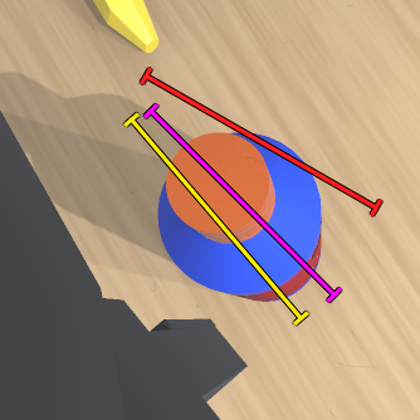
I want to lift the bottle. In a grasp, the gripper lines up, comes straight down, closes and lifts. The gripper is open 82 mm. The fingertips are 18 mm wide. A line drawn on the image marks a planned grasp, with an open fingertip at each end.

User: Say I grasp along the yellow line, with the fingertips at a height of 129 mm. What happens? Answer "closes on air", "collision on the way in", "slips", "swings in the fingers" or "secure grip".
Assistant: secure grip
